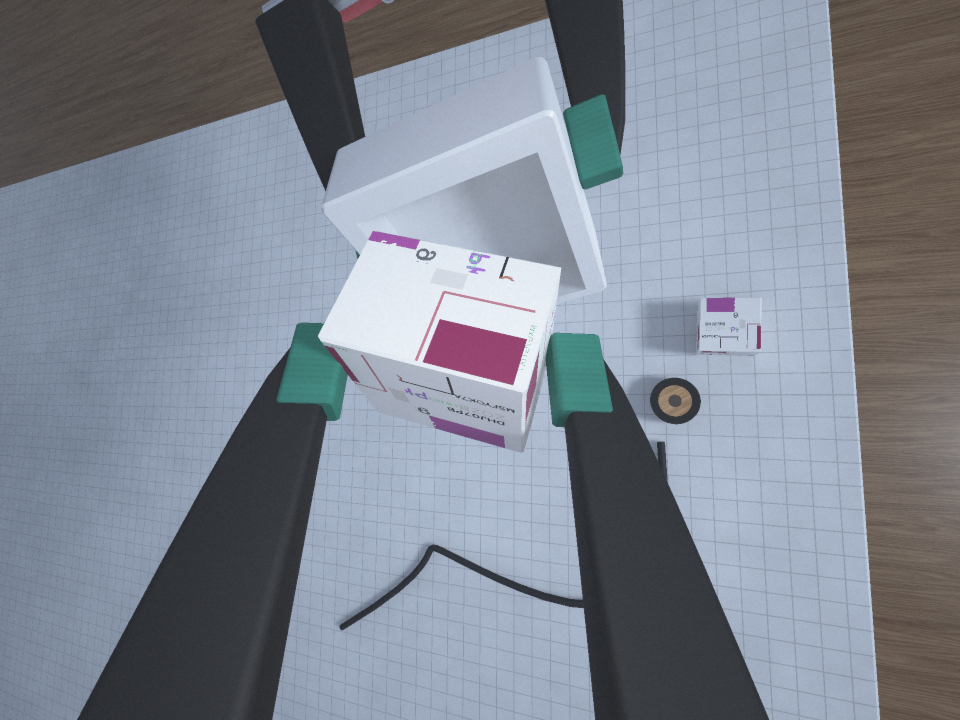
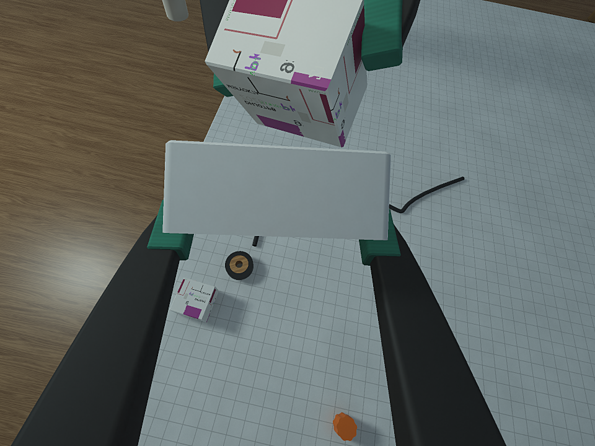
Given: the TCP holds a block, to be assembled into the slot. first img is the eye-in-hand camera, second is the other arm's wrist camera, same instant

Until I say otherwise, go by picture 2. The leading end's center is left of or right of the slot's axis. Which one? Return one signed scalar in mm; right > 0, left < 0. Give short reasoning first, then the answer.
Leading end at [282, 111], slot at [280, 168]
Gap along the axis ≈ 18.4 mm
Pushed straight in, it lands at [280, 165]
Its miss has a component of 0.5 px right
Scale that way ≈ 2.86 px/mm
Offset = 0.5 / 2.86 = 0.2 mm
Final answer: 0.2
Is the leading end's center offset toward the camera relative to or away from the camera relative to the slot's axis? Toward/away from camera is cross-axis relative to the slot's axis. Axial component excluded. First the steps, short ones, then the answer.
Picture 2: leading end at [282, 111], slot at [280, 168]
Picture 1: leading end at [472, 301], slot at [480, 259]
Let g be the gap along the axis, d the offset away from picture 2's camera, and s the offset to the right in picture 2
s ≈ 0.2 mm
In picture 2 it looks 19.0 mm out along the axis: 0.98 g - 0.18 d = 19.0
In picture 1 it looks 9.8 mm out along the axis: 0.7 g + 0.66 d + 0.28 s = 9.8
Solving: g = 18.5 mm, d = -4.9 mm
Final answer: toward
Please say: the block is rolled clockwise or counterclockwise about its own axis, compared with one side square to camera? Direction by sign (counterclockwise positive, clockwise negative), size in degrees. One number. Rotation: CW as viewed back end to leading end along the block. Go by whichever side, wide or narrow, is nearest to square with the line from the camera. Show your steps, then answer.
Across its leading end, its midline runs from [236, 99] to [334, 124]
Square to the camera, that would run from [229, 86] to [332, 134]
So it's rolled about 28° clockwise
Final answer: -28
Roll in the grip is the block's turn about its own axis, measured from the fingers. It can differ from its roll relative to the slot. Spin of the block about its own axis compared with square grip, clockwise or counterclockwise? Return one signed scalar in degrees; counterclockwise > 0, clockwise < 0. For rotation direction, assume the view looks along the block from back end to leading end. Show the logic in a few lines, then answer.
Across its leading end, its midline runs from [236, 99] to [334, 124]
Square in the fingers, that would run from [240, 103] to [332, 120]
So it's rolled about 9° counterclockwise
Final answer: 9
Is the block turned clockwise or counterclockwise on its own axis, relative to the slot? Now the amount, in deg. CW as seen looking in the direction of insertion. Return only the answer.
clockwise, 20°
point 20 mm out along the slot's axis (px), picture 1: [480, 318]
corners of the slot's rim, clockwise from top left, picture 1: [355, 223], [537, 152], [586, 289], [443, 328]
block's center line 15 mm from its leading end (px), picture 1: [452, 356]
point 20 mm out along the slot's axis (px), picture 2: [282, 112]
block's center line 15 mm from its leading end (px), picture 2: [298, 71]
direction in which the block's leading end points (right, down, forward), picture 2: [-0.36, 0.93, -0.02]
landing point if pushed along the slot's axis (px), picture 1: [472, 247]
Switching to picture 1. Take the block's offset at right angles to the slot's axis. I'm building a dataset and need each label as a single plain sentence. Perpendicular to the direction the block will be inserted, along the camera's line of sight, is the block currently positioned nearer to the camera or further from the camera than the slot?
It is positioned nearer to the camera.
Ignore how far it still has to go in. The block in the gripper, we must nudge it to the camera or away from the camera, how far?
Away from the camera, 4.2 mm.
